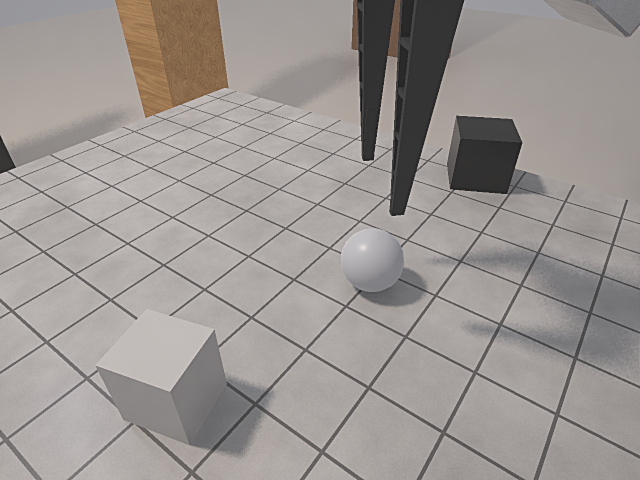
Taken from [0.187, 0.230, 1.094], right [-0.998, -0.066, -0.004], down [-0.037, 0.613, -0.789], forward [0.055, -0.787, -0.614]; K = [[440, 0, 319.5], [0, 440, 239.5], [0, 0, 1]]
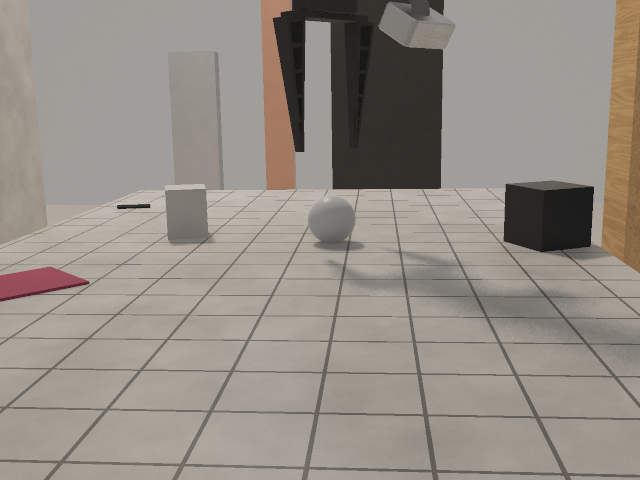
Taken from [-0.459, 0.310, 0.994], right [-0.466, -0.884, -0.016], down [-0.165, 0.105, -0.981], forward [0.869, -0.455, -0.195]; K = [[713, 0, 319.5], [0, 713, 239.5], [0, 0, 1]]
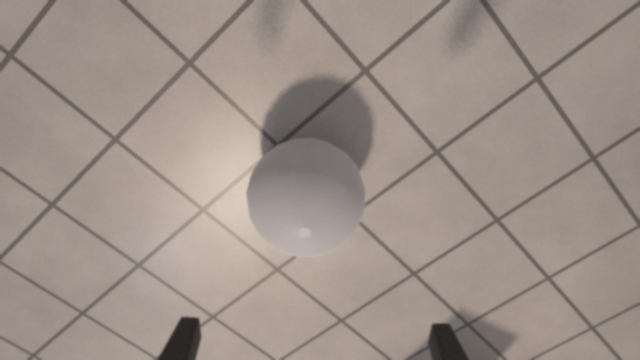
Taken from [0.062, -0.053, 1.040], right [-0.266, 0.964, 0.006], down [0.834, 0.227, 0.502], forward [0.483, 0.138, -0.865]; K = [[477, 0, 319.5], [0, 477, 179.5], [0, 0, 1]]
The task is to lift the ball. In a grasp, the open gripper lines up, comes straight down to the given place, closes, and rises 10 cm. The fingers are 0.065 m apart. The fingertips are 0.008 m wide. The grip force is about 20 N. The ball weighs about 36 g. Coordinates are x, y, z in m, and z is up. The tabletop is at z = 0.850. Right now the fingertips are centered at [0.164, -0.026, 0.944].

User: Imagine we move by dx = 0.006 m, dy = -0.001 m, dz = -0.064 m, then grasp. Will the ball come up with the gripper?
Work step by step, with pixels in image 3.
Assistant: Open fingertips: [229, 214] and [389, 219]
Their height above the table: 0.030 m
Way in: clear.
The fingers overlap it by 0.019 m from their tips.
Width at the pads: 0.045 m
Once gripped, the pads press on it about 15° from head-on.
Weight: about 36 g
Center of mass: [306, 197], 0.006 m horizontally from the middle of where it's gripped
The pads can hold that.
Answer: Yes
